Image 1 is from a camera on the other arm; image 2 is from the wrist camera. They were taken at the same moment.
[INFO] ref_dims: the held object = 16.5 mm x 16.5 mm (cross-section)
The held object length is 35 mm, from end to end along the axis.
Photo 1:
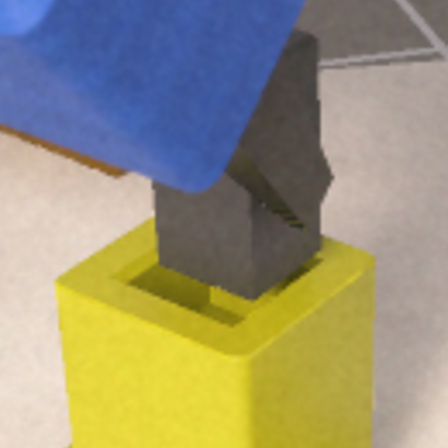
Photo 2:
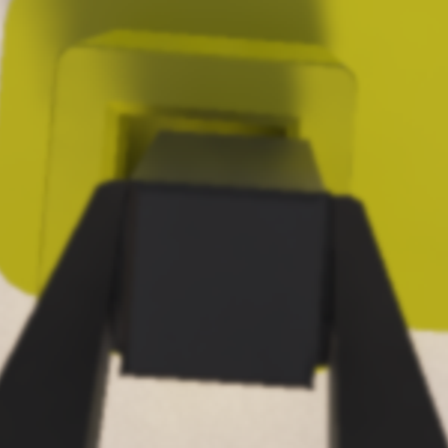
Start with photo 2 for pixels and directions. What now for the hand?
Shift the held object 4 mm left. Then guide it straight in.
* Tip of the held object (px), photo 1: (241, 262)
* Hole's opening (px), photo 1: (218, 268)
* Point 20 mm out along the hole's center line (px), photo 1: (212, 144)
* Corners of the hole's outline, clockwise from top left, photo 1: (123, 275), (206, 220), (310, 261), (230, 319)
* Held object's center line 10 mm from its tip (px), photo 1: (238, 201)
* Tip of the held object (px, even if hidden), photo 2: (229, 208)
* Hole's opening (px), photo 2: (195, 207)
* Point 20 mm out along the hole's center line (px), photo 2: (186, 242)
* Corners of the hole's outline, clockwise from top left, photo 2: (117, 114), (287, 128), (274, 301), (103, 286)
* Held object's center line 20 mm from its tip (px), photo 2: (225, 248)
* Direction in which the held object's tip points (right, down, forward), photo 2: [0.03, 0.04, 1.00]
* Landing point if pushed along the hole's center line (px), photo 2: (230, 205)
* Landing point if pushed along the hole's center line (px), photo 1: (241, 275)
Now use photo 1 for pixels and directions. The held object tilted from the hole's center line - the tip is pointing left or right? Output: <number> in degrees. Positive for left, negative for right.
-1
